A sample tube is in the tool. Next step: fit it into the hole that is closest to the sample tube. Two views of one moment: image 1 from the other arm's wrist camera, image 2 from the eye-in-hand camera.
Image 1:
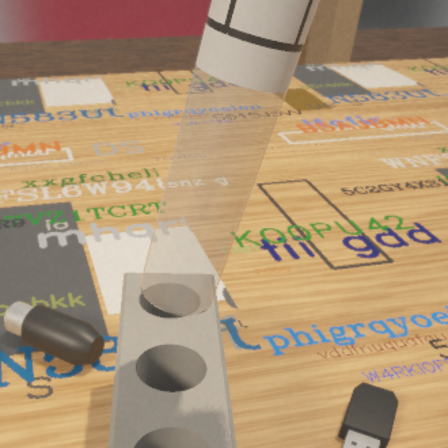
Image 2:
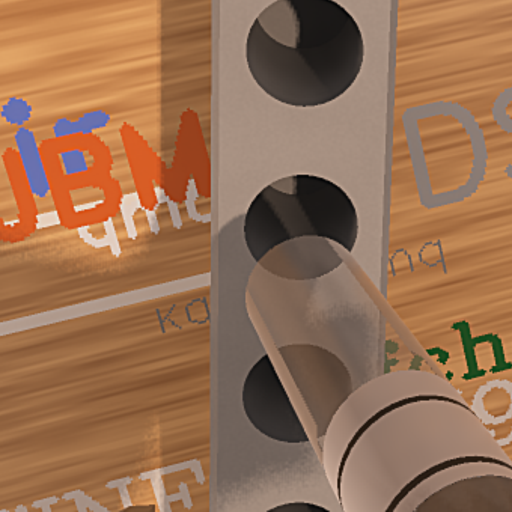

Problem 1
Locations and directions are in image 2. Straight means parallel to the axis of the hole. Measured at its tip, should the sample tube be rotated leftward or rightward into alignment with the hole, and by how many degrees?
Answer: Rightward, 12.1°
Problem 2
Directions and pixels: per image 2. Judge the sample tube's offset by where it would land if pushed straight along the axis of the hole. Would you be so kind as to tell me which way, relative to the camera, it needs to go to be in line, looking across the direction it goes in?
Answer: Toward the camera
